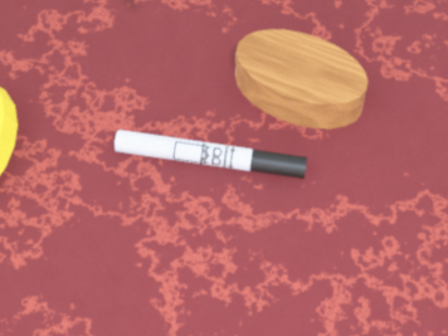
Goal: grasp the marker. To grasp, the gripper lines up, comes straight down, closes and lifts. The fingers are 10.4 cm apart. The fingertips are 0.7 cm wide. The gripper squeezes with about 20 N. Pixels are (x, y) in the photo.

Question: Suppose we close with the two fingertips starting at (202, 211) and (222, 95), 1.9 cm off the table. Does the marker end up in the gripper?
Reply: No
